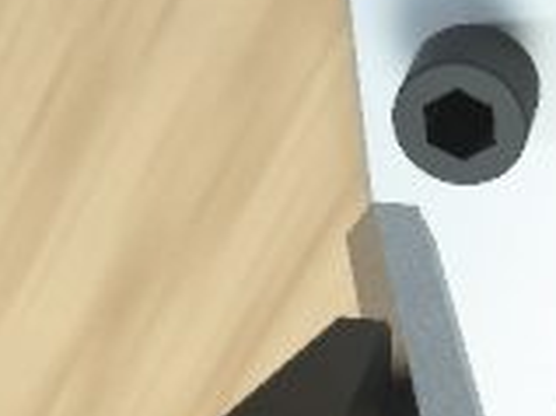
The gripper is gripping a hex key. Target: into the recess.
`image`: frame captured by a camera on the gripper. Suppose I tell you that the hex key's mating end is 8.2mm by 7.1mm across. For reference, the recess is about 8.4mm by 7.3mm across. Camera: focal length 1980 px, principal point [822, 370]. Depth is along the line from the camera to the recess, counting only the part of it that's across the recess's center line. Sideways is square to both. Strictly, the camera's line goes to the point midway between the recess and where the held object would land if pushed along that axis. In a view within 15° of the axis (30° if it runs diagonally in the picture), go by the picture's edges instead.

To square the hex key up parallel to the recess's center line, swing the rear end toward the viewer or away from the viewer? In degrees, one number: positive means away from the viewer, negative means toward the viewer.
8

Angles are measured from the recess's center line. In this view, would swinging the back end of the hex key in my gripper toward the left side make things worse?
No

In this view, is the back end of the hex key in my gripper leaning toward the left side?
No

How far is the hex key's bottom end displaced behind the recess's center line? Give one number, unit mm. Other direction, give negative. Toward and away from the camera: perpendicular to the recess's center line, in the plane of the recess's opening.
-1

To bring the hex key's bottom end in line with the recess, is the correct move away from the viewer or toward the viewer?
Away

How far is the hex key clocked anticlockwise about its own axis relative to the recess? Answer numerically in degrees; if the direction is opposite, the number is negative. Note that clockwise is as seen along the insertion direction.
19

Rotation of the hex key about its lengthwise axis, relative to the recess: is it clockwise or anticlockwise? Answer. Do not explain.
Anticlockwise

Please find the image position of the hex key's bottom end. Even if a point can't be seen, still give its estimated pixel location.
[390, 236]

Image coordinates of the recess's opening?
[459, 125]

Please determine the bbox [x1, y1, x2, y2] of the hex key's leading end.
[353, 204, 427, 268]

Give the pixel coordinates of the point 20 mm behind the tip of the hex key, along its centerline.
[413, 335]

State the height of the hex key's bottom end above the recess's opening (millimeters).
30

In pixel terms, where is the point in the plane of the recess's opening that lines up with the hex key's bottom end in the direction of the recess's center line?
[445, 106]

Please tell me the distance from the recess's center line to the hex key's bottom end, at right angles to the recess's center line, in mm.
3
